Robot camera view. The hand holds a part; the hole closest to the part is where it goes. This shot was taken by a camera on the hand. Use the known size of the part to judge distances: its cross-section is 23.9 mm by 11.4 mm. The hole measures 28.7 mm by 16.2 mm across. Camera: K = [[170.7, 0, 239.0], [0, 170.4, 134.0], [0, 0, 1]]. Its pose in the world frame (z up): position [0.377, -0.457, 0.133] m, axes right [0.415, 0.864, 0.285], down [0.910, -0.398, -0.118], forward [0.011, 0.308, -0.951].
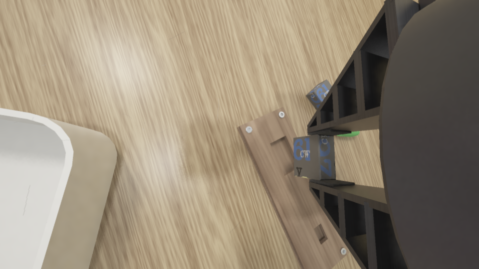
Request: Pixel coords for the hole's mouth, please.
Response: [285, 155]

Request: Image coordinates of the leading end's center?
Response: [300, 156]

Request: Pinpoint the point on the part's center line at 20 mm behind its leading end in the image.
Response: [325, 157]

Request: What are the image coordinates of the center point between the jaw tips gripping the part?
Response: [318, 156]

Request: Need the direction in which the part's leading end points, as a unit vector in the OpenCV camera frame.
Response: [-0.34, 0.11, 0.93]

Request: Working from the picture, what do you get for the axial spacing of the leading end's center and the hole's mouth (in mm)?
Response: 29 mm

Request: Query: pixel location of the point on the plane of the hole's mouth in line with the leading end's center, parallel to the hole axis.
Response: [278, 156]

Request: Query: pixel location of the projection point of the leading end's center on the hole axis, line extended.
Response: [308, 155]

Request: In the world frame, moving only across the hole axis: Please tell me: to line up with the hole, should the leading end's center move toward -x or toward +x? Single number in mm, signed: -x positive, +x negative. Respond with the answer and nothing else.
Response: -2

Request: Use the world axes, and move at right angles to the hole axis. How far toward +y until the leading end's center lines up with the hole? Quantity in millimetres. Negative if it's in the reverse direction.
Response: 6

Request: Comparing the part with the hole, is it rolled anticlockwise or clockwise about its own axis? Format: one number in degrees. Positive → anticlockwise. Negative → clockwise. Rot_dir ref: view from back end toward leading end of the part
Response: -27

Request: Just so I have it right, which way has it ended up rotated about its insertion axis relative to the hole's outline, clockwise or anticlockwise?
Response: Clockwise

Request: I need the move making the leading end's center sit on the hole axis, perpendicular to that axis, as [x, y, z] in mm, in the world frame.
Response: [1.9, 6.1, 0.0]

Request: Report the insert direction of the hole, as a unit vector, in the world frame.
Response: [0.00, 0.00, -1.00]

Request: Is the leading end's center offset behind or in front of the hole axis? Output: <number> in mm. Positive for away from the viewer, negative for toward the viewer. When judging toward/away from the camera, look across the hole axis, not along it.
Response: -6

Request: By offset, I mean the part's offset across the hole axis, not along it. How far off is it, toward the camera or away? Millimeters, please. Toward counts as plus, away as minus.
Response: +6 mm

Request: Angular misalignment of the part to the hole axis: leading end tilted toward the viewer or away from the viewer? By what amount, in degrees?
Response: toward, 3 degrees

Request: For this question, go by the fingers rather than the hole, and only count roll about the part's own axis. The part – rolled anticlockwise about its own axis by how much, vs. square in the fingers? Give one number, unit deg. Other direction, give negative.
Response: 0
